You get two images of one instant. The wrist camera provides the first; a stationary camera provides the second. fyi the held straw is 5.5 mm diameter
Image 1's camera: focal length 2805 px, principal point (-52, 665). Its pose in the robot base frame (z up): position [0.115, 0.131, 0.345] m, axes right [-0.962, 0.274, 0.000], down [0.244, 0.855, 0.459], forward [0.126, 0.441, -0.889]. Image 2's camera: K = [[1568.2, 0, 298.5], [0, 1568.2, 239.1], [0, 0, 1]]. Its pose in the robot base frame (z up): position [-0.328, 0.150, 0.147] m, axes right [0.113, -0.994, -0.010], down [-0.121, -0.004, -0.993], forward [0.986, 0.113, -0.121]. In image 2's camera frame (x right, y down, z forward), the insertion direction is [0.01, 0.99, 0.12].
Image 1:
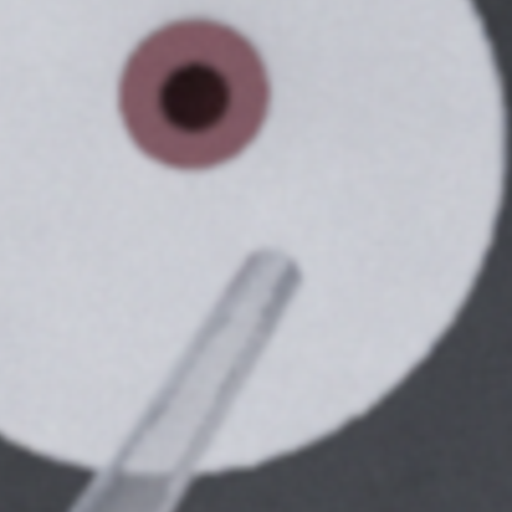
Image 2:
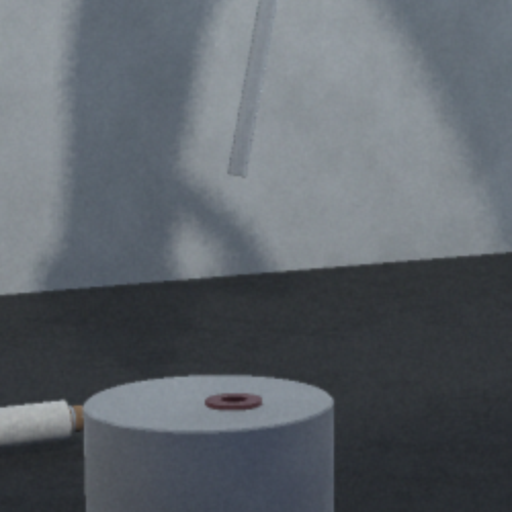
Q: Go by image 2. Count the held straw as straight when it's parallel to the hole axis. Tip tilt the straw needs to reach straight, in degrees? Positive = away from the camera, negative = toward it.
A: +11°
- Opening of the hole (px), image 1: (194, 97)
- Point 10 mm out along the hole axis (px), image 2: (233, 365)
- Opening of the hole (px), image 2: (233, 399)
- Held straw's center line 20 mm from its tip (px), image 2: (249, 105)
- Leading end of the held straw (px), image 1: (270, 278)
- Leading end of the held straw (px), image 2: (236, 174)
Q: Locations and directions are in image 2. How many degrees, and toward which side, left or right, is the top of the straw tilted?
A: 11 degrees, right
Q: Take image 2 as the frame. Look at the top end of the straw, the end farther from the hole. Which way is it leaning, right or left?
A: Right
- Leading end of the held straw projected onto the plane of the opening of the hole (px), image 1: (208, 75)
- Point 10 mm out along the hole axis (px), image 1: (201, 124)
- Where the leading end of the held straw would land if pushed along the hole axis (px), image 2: (239, 400)
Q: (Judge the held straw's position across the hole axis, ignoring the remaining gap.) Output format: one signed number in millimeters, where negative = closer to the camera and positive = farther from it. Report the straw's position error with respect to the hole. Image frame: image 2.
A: -2.3
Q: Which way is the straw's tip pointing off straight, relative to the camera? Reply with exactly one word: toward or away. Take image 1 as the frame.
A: away
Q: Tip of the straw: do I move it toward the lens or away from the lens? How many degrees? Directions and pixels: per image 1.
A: Toward the lens, 10°
